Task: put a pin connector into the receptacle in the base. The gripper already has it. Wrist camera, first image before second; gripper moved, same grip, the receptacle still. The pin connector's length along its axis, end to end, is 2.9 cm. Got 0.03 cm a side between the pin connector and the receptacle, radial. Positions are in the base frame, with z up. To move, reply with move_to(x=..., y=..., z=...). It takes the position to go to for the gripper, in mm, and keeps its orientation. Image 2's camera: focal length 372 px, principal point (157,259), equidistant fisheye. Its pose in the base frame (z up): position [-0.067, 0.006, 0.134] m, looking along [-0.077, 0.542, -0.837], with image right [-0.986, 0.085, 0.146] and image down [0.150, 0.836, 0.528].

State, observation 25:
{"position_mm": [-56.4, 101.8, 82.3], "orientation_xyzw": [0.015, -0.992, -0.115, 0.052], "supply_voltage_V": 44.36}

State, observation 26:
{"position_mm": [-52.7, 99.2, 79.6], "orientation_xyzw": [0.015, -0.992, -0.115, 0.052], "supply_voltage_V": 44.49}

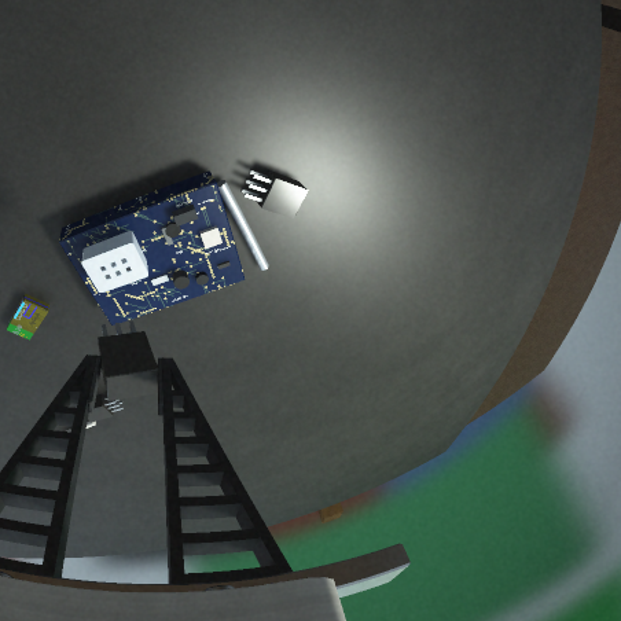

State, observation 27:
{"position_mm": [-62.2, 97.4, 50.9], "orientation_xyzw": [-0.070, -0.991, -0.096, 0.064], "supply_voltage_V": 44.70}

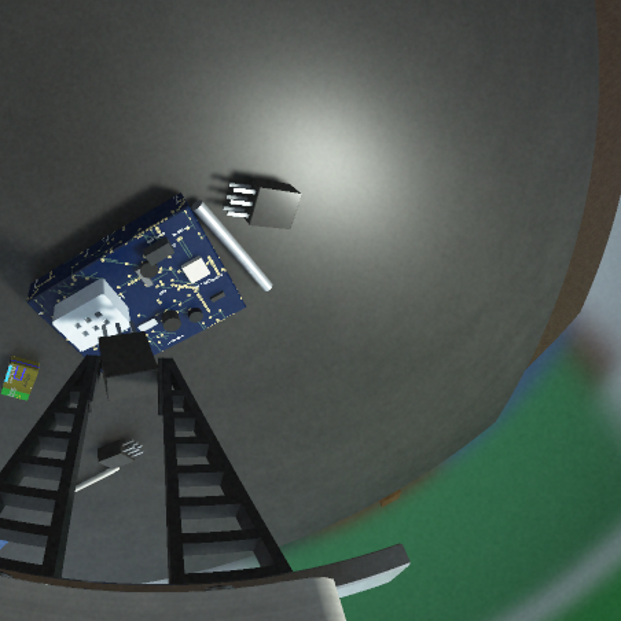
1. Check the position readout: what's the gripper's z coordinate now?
50.9 mm
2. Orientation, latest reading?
[-0.070, -0.991, -0.096, 0.064]
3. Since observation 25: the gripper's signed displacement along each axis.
[-5.8, -4.4, -31.4]
